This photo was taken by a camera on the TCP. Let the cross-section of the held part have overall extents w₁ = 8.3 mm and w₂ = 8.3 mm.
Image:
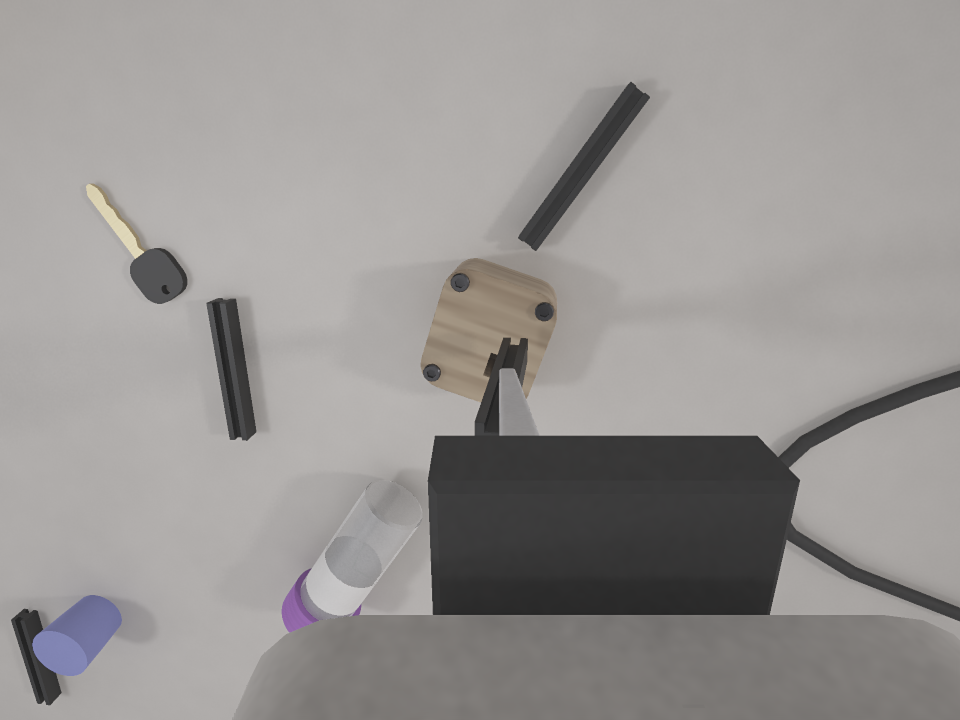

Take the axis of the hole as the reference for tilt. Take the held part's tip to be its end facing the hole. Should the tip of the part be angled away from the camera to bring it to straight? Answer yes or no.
yes
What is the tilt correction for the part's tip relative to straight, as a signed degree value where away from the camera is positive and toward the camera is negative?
+2°
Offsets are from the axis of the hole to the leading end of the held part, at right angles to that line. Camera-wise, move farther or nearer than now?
Farther
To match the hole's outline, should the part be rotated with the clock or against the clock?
with
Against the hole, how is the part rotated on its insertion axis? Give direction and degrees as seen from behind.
Anticlockwise 18°
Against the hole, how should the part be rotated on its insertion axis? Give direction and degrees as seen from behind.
Clockwise 18°
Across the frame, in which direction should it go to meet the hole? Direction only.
left
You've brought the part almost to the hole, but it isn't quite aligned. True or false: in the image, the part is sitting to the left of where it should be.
False
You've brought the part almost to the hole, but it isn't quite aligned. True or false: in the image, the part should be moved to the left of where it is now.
True
